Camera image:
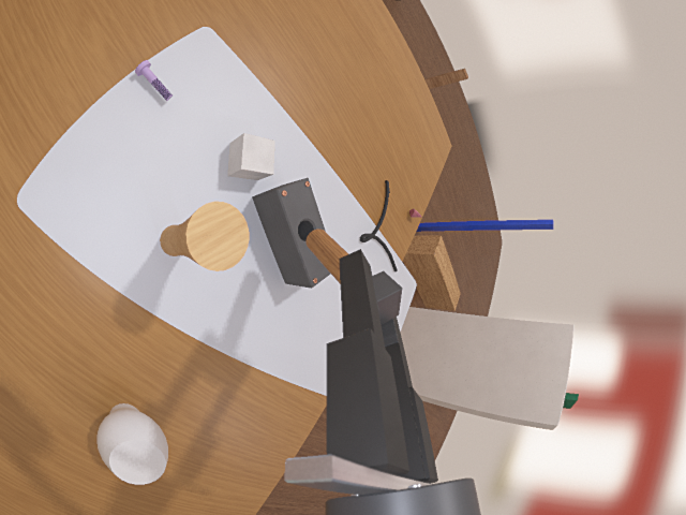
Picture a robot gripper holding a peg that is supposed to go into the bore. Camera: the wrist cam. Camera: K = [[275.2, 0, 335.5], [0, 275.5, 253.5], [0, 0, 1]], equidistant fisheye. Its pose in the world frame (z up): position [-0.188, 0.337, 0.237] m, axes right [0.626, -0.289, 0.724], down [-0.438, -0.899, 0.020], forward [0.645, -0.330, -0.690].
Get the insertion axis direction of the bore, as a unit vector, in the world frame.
[0.00, 0.00, -1.00]
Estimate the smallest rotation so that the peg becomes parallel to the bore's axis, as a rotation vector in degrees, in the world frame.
[-21, 23, 0]
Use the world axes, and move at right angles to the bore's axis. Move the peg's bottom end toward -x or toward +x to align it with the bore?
+x
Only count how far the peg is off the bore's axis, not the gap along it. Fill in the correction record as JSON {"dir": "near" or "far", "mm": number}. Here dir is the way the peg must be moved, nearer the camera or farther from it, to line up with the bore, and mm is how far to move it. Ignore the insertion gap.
{"dir": "far", "mm": 11}
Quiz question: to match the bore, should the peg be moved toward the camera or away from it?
Away from it
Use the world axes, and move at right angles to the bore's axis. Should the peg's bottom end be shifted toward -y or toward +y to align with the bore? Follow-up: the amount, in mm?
+y, 3 mm
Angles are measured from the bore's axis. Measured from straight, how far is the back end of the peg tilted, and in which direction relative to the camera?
15°, toward the camera
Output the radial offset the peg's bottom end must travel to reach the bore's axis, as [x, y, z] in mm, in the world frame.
[12.5, 2.7, 0.0]
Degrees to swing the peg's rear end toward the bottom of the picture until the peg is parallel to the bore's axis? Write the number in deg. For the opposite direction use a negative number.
-27
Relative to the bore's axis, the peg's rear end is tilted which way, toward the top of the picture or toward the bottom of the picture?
Down
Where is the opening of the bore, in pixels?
[307, 230]
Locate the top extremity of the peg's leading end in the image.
[317, 230]
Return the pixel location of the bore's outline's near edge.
[298, 231]
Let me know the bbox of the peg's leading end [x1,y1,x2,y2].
[307, 230, 323, 246]
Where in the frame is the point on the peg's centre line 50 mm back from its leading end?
[346, 270]
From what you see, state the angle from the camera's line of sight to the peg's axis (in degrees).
39 deg
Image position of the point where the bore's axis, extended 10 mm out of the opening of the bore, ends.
[314, 230]
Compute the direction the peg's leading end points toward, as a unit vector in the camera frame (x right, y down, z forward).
[-0.49, -0.49, 0.72]
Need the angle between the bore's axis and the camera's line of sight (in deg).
40 deg
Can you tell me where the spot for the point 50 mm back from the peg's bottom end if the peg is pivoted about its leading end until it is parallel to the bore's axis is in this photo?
[363, 237]
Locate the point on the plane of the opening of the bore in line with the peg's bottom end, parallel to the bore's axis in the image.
[298, 239]
